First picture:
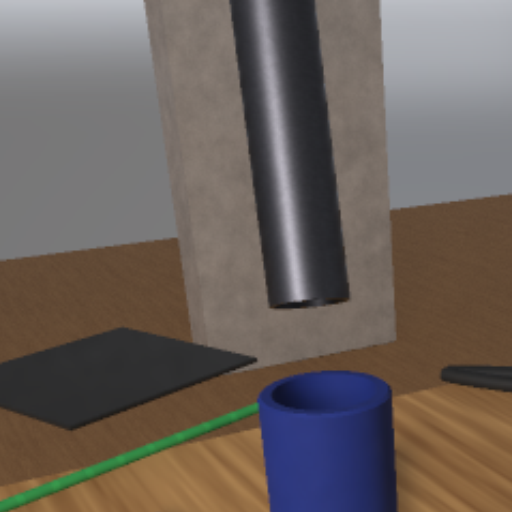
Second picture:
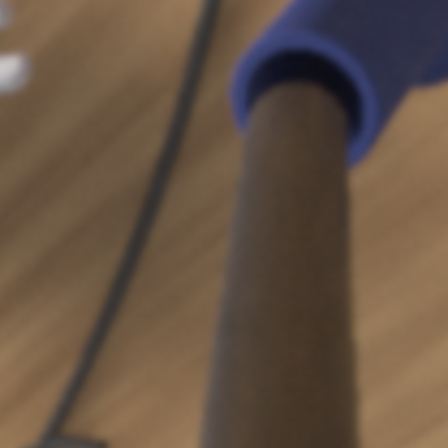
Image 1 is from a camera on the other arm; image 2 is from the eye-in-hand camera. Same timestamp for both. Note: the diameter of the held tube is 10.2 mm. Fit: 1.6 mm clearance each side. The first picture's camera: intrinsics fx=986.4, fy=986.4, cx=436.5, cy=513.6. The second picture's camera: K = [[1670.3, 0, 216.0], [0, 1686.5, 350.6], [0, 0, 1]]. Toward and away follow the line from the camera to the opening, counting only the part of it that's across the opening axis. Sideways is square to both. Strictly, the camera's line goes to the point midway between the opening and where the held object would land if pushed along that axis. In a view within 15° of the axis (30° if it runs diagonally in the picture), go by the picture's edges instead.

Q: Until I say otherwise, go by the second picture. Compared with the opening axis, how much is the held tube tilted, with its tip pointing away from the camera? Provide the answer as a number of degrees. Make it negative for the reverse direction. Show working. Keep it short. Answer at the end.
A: Tip at (296, 133)
50 mm back along its center line: (286, 328)
If it were straight, that would be at (90, 406)
The difference has a component of 155.9 px toward the camera
At about 10.2 px/mm, that's 155.9 / 10.2 = 15.3 mm
Its tail end leans asin(15.3 / 50) = 18° that way, so its tip points away from the camera
Answer: +18
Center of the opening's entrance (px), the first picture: (324, 391)
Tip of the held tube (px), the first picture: (309, 303)
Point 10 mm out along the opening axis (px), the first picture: (318, 313)
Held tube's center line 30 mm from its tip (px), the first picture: (278, 53)
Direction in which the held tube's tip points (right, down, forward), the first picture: [0.11, 0.99, 0.13]
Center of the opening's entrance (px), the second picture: (304, 107)
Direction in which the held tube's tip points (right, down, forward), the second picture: [0.06, -0.40, 0.91]
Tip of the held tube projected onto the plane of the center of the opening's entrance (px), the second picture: (328, 92)
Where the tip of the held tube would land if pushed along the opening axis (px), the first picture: (316, 383)
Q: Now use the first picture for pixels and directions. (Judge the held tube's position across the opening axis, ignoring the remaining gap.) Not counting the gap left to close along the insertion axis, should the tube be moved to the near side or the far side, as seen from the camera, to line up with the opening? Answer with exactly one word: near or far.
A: near
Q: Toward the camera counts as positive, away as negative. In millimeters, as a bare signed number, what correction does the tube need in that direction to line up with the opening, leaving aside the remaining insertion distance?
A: 3.3
